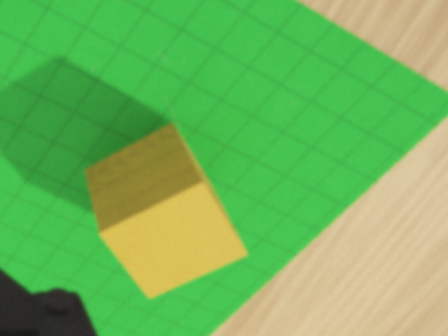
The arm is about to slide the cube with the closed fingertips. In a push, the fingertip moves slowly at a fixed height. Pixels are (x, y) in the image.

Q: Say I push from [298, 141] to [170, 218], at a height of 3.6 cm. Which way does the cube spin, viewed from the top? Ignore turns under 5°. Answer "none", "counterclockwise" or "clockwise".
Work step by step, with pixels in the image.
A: In the image, it goes mostly left.
The center of mass is at [161, 209]. Projected to the push's height, it's at [165, 220].
The push's line passes through the center of mass.
Pushing left, through the center of mass, slides it with almost no turn.
Answer: none
